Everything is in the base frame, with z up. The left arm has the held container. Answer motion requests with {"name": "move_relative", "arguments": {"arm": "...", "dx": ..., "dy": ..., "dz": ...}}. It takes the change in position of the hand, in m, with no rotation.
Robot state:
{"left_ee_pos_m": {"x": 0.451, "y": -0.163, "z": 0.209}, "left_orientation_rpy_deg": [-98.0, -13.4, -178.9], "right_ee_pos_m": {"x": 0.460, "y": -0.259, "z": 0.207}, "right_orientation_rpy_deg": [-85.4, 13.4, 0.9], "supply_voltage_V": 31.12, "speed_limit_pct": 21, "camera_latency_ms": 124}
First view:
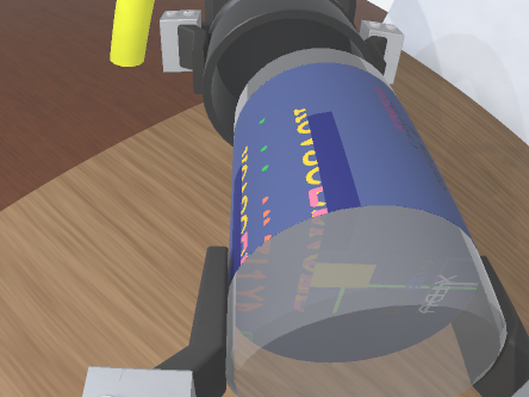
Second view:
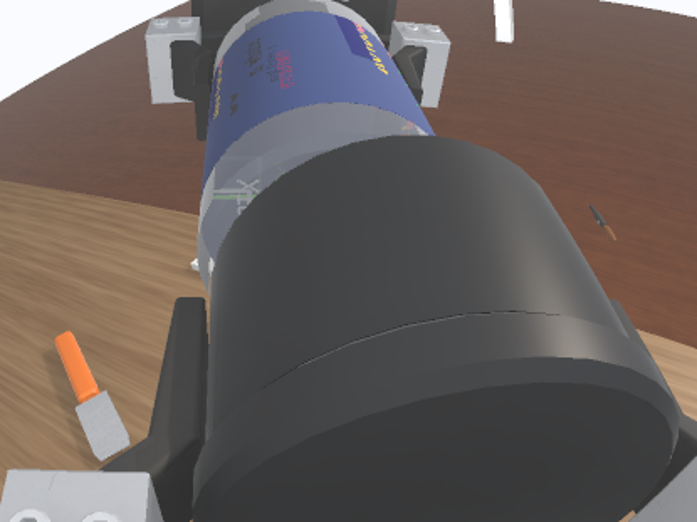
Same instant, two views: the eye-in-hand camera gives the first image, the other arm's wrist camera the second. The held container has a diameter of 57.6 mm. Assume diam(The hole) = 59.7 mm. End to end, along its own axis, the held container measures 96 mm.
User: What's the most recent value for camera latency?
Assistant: 124 ms
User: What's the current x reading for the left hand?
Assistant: 0.451 m
